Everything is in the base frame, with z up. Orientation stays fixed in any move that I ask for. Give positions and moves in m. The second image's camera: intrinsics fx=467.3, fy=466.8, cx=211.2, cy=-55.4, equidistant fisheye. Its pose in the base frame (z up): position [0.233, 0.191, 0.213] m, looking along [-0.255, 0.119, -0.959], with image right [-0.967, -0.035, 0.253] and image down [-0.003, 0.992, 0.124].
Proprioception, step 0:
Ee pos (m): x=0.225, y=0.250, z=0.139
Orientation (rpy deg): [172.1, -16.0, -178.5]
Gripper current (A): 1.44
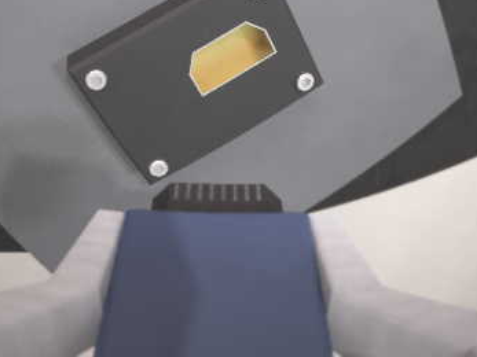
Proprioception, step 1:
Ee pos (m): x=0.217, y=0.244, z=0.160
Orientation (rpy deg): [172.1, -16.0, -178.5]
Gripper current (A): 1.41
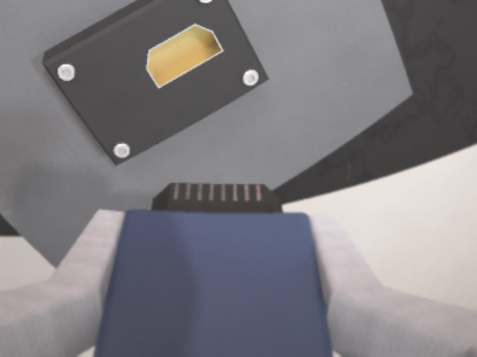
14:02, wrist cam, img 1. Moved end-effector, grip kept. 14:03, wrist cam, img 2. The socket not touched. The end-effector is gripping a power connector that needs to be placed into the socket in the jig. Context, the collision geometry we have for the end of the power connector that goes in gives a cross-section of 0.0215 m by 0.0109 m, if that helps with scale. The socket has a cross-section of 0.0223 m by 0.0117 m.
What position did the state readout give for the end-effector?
x=0.217, y=0.244, z=0.160
